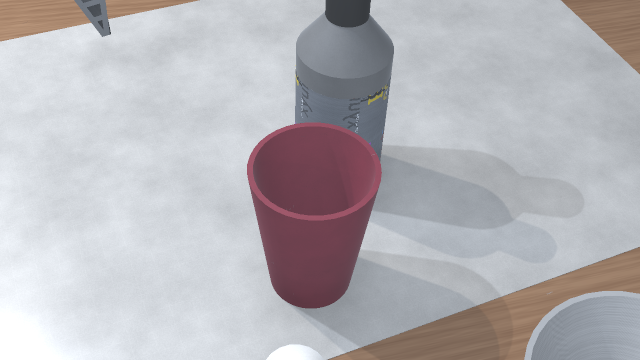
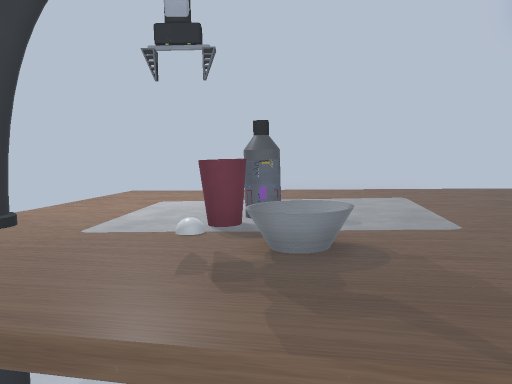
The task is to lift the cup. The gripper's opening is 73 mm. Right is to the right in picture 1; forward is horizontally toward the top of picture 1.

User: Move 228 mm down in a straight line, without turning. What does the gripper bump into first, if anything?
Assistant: The cup
